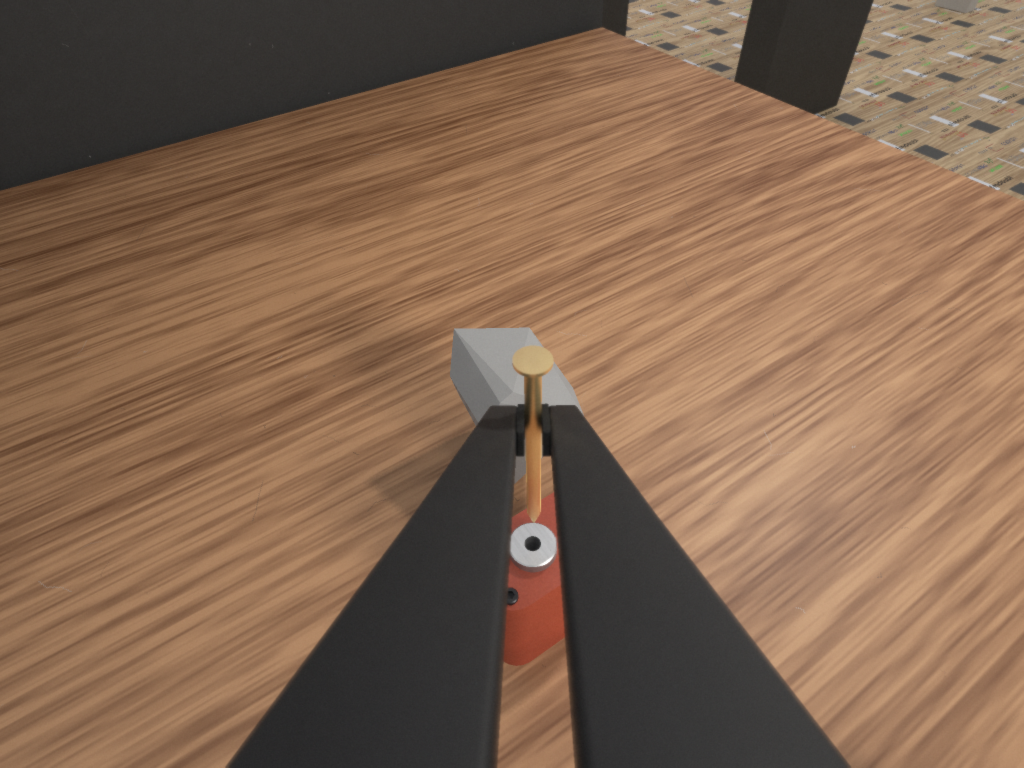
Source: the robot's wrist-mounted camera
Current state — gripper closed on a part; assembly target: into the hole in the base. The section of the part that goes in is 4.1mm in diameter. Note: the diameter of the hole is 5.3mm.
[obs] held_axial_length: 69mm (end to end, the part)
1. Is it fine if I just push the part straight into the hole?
Yes. It's lined up and straight, so slide it straight in.

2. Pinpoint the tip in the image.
(533, 521)

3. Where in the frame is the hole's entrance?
(532, 543)

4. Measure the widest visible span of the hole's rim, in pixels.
17 px

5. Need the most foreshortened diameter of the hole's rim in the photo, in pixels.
15 px

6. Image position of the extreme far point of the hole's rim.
(532, 536)

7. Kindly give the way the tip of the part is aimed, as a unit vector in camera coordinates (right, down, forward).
[0.03, 0.68, 0.73]

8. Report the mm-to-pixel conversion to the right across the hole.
3.1

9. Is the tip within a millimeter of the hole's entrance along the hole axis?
No

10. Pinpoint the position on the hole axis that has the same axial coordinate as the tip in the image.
(532, 521)

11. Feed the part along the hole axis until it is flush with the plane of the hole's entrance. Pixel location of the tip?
(534, 543)

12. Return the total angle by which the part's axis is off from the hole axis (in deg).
0 deg
